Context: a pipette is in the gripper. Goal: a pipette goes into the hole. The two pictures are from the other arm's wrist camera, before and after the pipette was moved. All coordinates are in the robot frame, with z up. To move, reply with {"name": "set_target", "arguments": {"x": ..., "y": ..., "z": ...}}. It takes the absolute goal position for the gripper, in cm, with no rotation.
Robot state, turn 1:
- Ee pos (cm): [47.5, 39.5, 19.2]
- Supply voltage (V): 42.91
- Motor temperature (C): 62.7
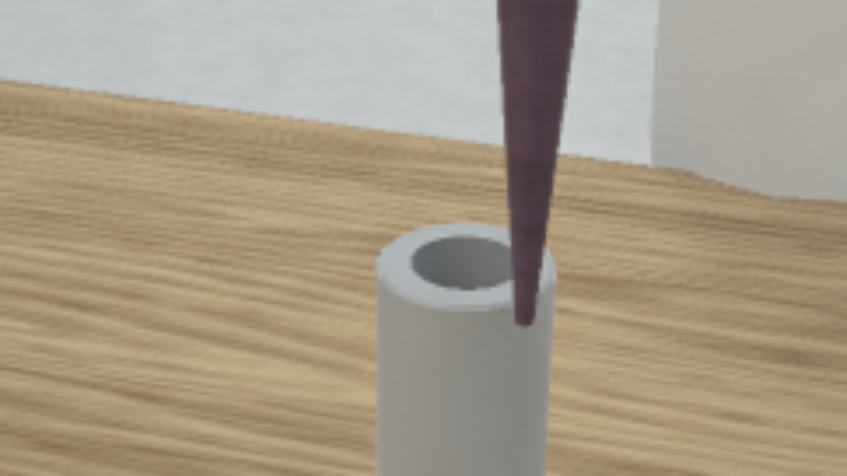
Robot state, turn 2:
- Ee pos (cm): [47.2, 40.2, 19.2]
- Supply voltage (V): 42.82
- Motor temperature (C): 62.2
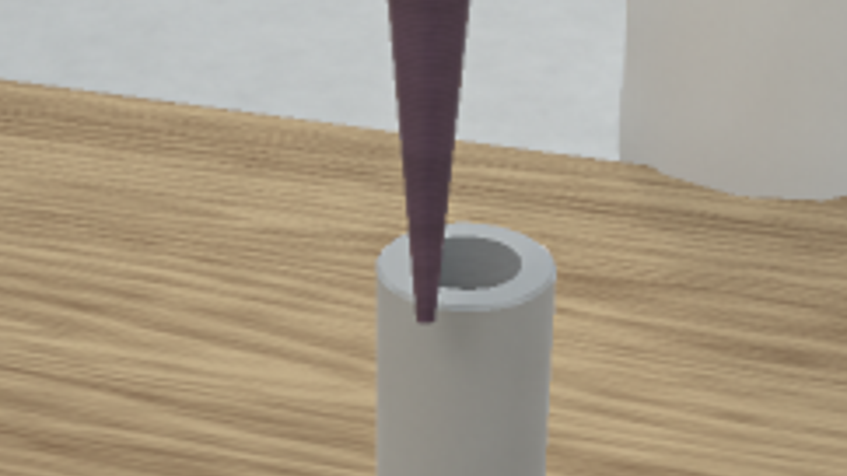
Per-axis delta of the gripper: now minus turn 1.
[-0.3, 0.7, 0.0]

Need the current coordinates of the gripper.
[47.2, 40.2, 19.2]
